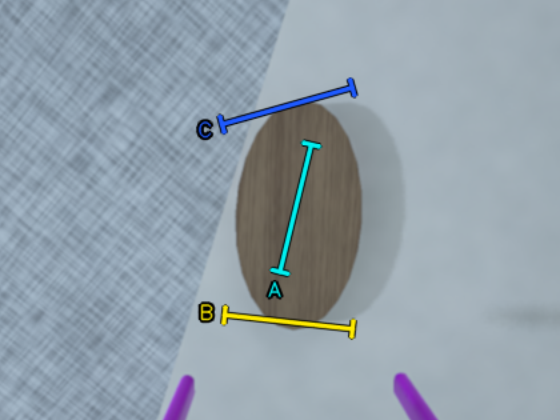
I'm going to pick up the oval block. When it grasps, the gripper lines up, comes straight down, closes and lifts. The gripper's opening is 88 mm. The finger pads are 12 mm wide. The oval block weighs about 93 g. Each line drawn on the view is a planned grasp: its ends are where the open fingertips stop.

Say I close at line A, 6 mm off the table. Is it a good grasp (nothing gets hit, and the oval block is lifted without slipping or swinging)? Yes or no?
No
